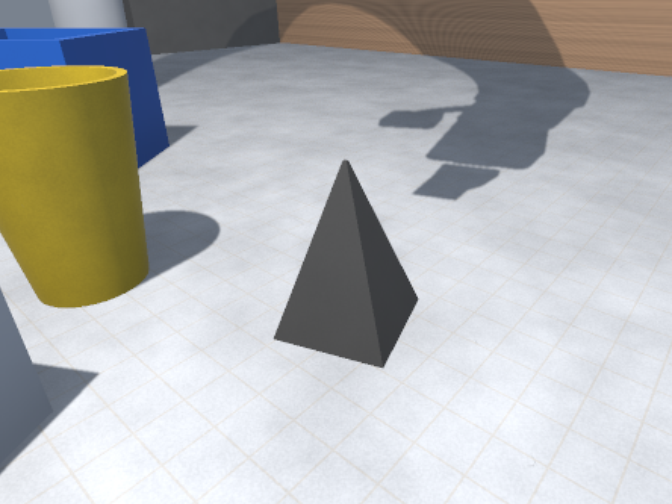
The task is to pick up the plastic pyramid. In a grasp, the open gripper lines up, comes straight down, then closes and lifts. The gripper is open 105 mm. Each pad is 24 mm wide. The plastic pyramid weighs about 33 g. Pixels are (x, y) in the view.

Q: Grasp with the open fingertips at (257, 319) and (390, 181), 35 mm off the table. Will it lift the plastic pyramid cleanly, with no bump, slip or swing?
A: Yes.
